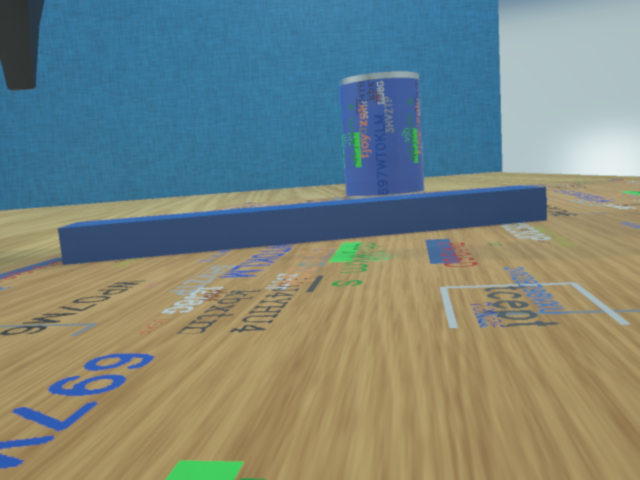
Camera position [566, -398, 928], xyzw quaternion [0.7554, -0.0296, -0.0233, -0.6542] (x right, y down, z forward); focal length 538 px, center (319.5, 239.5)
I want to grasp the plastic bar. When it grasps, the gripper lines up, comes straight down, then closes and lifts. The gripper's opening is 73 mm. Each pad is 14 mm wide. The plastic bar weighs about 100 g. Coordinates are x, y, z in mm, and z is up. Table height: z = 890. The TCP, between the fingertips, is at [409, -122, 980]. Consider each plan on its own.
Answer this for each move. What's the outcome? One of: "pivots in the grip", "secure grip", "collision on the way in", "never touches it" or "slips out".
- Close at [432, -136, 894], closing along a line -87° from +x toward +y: never touches it
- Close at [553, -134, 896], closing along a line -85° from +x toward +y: secure grip
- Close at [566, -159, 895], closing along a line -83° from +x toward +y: collision on the way in
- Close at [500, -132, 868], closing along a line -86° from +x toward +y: collision on the way in
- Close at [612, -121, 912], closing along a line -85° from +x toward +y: never touches it
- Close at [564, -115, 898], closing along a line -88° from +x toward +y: secure grip
